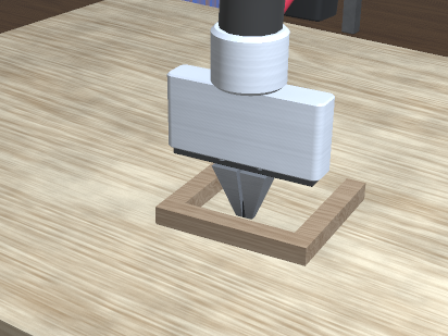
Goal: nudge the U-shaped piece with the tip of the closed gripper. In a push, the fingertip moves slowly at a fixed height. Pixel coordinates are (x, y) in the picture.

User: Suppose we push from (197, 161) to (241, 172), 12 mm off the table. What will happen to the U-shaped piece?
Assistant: It slides, and turns clockwise by about 10° (seen from above).
